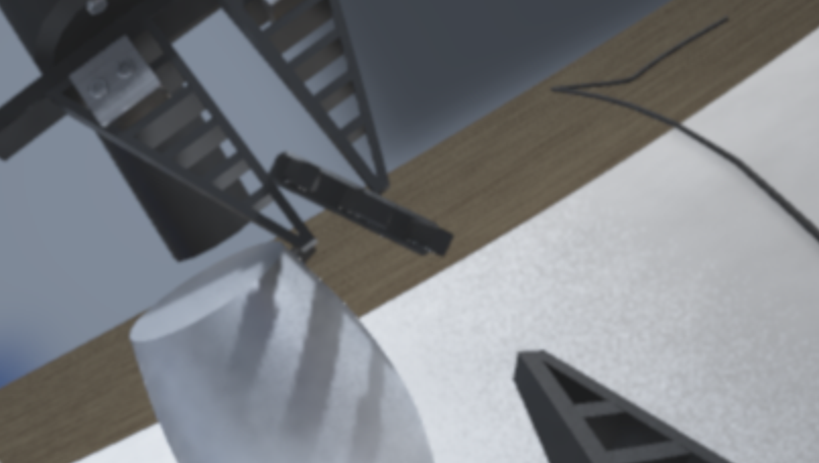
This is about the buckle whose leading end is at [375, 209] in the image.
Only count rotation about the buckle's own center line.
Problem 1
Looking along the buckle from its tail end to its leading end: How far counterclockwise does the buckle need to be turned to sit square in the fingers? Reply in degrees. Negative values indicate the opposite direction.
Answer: 28.0

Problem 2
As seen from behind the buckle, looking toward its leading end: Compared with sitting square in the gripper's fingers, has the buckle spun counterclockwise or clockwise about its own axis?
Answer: clockwise

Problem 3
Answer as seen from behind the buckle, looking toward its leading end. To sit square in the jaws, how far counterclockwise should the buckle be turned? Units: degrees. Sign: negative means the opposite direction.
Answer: 28.0
